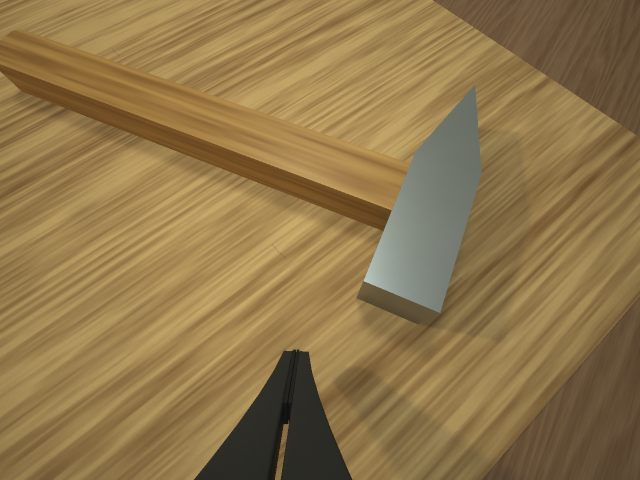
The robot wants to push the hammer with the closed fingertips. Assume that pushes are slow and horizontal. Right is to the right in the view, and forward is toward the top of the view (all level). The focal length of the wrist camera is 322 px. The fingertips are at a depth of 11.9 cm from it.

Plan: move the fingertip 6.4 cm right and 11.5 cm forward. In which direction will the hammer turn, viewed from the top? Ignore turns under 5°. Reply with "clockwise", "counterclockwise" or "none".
clockwise

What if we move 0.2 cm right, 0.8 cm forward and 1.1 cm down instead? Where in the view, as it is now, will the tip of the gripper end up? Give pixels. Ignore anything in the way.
(302, 340)

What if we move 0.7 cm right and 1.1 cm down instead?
(315, 360)
